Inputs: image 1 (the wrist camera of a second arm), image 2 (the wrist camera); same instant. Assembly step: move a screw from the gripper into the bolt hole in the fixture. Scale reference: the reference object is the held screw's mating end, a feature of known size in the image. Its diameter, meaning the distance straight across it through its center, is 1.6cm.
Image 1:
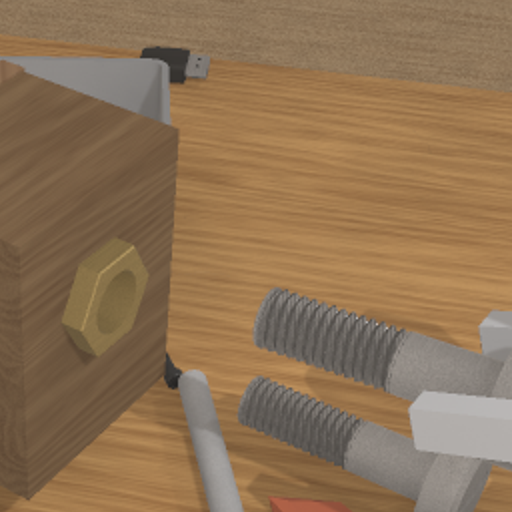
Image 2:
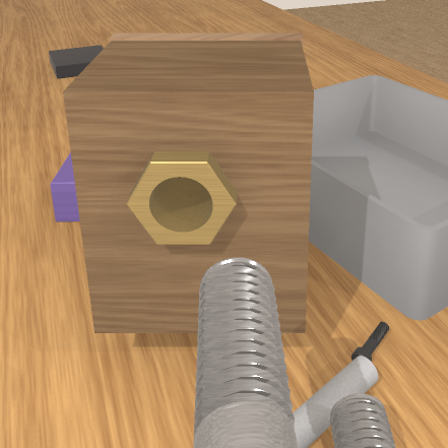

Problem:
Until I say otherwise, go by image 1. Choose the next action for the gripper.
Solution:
Swing the screw's tail end 4° toward the bottom of the picture and 3° to the near side, pivoting on its tip. Move the screw 11 mm toward the bottom of the picture and 12 mm to the near side. Then push it straight in.
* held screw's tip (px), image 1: (266, 316)
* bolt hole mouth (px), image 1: (116, 302)
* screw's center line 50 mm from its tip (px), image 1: (458, 382)
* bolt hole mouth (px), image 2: (181, 205)
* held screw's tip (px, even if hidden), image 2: (236, 286)
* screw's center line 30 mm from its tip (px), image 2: (243, 408)
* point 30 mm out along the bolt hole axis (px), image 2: (162, 279)
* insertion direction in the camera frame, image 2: [0.00, -0.35, 0.94]
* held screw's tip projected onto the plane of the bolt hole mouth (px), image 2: (241, 201)
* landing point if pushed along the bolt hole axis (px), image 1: (153, 268)
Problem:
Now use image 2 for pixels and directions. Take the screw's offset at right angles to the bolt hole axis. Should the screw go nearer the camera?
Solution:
No
